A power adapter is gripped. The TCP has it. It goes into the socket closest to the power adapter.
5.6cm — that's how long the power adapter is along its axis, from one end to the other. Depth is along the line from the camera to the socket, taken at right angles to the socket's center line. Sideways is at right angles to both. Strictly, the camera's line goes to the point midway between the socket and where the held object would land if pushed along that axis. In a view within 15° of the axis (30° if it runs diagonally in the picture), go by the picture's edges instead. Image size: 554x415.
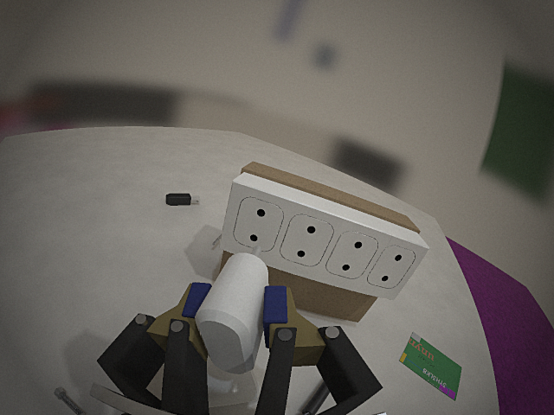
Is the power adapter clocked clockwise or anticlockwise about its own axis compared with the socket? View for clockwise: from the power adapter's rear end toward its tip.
anticlockwise

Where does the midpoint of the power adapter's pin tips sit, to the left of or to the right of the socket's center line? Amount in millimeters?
right, 9.8 mm

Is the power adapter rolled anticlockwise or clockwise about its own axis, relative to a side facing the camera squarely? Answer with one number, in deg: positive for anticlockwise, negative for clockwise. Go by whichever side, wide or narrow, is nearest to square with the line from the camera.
18

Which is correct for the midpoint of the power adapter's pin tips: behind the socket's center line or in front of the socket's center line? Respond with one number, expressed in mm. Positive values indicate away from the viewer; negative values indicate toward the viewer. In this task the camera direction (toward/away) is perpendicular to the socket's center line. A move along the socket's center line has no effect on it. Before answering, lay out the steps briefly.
Tip at [258, 263], socket at [257, 225]
Gap along the axis ≈ 29.2 mm
Pushed straight in, it lands at [268, 237]
Its miss has a component of 6.1 px away from the viewer
Scale that way ≈ 1.35 px/mm
Offset = 6.1 / 1.35 = 4.5 mm
Answer: 4.5

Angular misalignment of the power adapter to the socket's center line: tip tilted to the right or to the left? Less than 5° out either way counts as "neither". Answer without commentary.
neither
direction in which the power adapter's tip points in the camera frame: [0.15, -0.36, 0.92]
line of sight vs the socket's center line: 29°
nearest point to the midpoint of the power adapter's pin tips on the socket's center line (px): [244, 249]
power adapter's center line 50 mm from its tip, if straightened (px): [228, 340]
